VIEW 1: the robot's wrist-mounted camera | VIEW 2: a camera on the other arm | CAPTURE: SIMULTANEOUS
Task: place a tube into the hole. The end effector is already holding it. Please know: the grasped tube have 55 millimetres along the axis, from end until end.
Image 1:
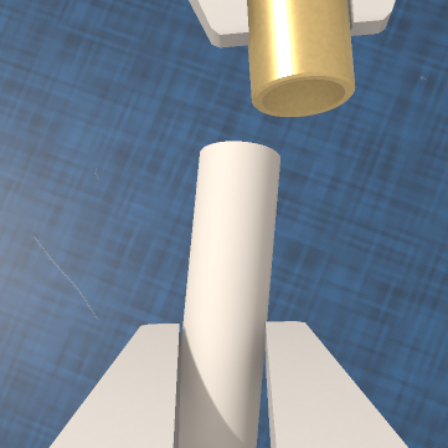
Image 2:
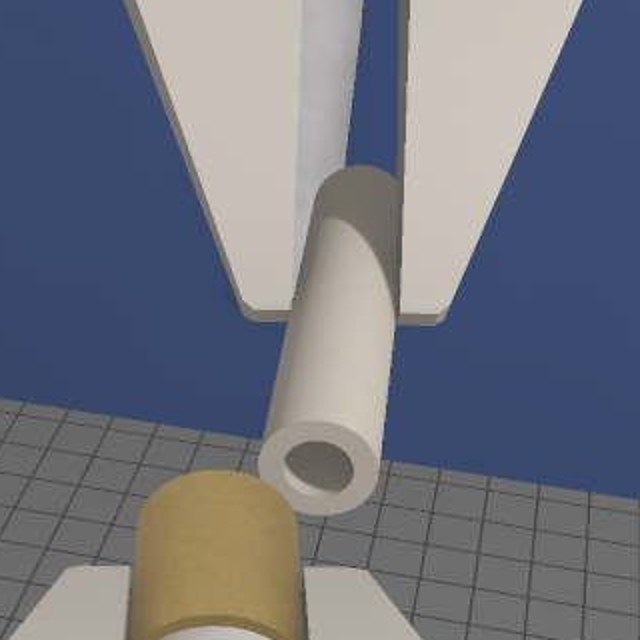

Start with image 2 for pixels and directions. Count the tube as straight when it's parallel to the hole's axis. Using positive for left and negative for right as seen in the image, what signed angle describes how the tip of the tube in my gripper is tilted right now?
9°

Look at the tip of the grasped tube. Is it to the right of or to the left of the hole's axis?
right
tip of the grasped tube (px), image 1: [239, 156]
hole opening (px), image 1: [303, 97]
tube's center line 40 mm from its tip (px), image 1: [215, 421]
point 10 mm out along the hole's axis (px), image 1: [308, 160]
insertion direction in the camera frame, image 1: [-0.05, -0.99, 0.14]
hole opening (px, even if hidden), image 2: [216, 530]
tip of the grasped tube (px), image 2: [317, 469]
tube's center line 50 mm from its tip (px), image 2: [357, 226]
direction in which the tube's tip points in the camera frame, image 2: [-0.17, 0.68, -0.71]
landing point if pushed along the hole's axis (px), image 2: [322, 525]
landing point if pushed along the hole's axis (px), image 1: [236, 101]
